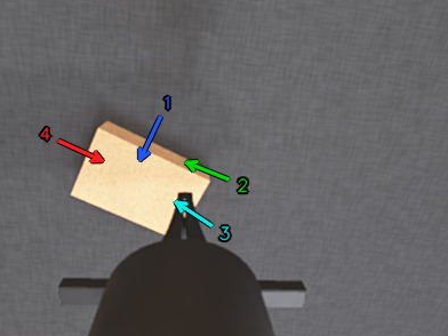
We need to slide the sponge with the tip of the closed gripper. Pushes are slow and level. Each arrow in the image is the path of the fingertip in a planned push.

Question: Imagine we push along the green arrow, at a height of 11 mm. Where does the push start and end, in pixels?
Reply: From (227, 179) to (186, 162)

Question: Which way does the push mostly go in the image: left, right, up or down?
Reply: left

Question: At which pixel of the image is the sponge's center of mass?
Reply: (142, 181)

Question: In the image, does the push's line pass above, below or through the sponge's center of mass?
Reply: Above it

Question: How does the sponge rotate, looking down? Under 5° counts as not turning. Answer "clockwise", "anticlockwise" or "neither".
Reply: anticlockwise
